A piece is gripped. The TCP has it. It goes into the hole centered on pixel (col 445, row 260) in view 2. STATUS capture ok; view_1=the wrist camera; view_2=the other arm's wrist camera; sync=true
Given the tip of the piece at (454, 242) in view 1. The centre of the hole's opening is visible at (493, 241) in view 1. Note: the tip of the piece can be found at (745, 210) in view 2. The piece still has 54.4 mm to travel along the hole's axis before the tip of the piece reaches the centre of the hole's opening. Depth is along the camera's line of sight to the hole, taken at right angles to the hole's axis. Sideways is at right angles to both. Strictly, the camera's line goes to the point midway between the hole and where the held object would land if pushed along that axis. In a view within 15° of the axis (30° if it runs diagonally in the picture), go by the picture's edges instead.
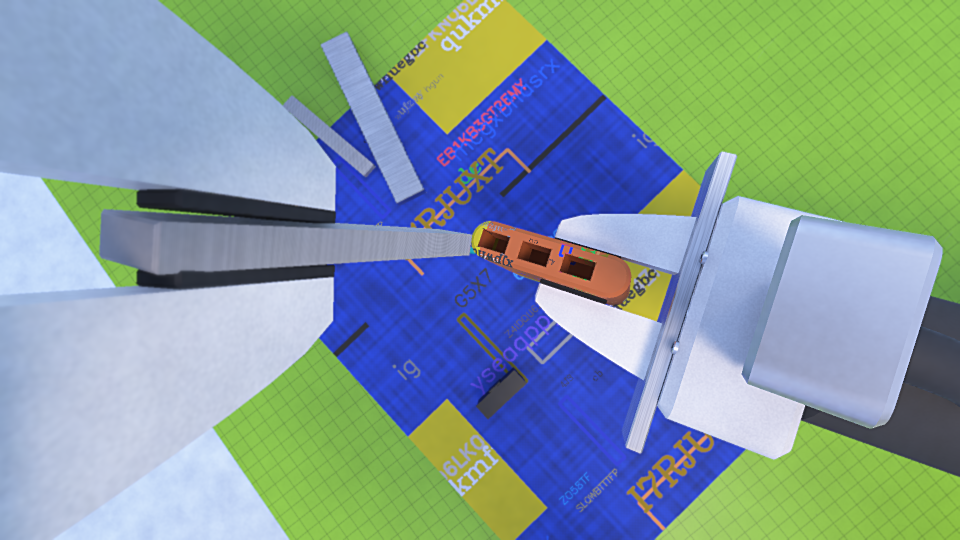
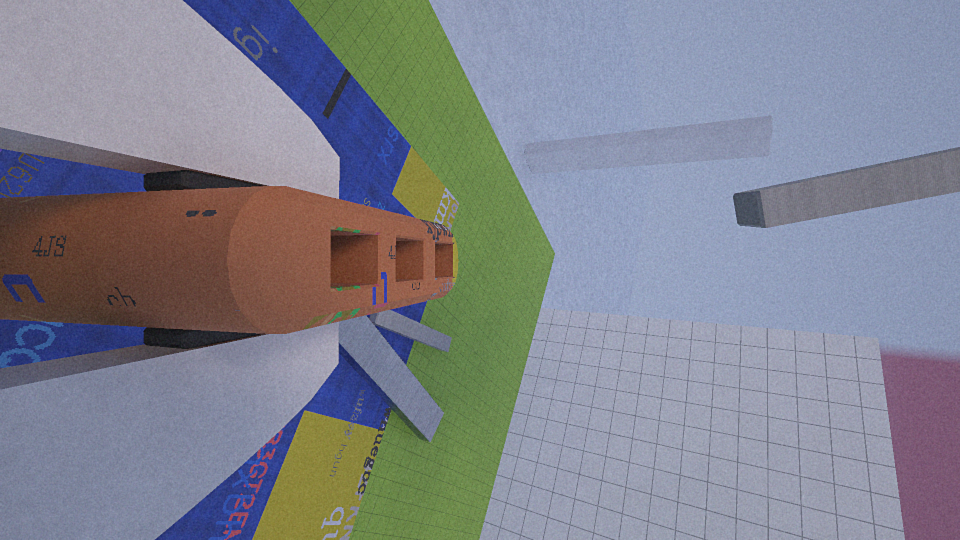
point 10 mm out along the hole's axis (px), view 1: (485, 236)
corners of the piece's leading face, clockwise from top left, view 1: (440, 230), (471, 236), (468, 253), (438, 247)
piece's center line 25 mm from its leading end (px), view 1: (404, 241)
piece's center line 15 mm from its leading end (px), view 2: (850, 189)
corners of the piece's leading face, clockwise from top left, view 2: (732, 196), (755, 194), (760, 225), (737, 223)
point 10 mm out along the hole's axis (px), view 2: (491, 260)
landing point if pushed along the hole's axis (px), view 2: (431, 216)
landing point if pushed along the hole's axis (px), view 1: (505, 266)
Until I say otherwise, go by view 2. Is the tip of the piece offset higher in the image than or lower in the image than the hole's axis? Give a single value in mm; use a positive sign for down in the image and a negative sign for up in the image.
-8.8
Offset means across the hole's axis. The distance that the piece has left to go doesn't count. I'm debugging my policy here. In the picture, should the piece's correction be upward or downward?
Downward
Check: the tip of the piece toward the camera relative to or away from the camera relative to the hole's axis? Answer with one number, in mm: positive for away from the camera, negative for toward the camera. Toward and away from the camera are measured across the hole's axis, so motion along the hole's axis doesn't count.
-7.8
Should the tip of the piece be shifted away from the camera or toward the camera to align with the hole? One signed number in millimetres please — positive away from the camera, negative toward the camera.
7.8
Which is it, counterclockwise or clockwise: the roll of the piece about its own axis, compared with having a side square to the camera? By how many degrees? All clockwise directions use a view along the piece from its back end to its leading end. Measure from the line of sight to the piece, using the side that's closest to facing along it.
4° counterclockwise
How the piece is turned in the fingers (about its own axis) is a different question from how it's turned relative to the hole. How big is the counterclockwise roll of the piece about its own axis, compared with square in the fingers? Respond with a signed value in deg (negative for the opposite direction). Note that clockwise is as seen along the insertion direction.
-8
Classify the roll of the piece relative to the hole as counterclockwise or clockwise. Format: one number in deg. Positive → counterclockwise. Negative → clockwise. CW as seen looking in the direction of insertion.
7
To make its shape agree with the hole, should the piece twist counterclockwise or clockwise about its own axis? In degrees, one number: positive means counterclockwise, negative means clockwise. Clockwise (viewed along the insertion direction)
-7
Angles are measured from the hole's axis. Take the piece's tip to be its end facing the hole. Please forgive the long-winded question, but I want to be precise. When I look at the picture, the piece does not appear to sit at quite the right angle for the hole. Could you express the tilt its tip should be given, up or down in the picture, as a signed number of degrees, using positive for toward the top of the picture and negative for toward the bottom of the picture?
+11°
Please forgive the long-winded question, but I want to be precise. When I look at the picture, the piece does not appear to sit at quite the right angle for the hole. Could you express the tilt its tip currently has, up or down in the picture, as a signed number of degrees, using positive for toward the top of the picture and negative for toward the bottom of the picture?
-11°
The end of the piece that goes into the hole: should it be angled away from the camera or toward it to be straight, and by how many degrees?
Away from the camera, 2°
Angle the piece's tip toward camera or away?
away
